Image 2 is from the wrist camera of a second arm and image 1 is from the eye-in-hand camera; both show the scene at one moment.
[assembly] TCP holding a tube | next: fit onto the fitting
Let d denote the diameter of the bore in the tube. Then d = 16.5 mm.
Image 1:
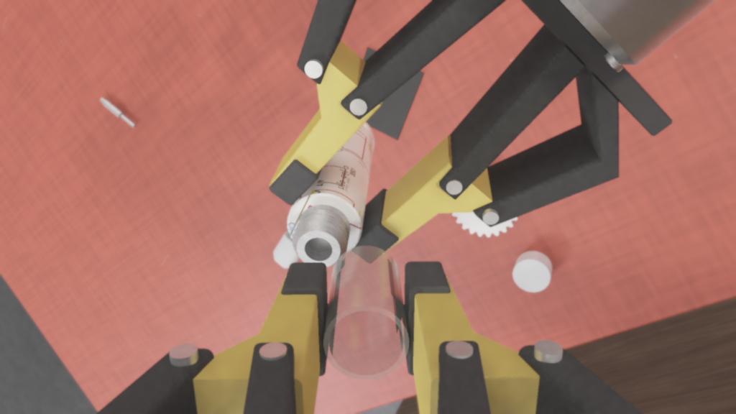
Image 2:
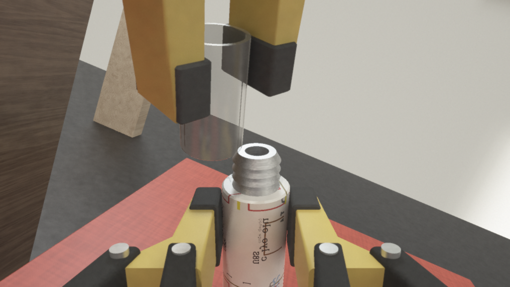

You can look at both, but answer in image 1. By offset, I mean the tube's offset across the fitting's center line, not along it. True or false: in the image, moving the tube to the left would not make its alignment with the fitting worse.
True
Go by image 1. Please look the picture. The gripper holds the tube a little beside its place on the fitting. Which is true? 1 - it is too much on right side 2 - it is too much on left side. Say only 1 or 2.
1
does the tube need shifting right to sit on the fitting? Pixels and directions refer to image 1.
no
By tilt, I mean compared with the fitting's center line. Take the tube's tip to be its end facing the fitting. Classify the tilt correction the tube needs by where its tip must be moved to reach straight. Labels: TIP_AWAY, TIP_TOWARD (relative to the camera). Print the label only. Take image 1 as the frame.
TIP_TOWARD
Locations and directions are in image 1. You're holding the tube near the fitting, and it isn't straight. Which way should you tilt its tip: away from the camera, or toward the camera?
toward
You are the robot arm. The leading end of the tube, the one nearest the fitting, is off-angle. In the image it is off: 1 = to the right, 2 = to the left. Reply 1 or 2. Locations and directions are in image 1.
2
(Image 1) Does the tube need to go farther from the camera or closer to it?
Closer to the camera, by 3.0 mm.
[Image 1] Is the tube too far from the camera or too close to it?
Too far from the camera, by 3.0 mm.
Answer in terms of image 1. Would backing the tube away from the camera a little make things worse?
Yes
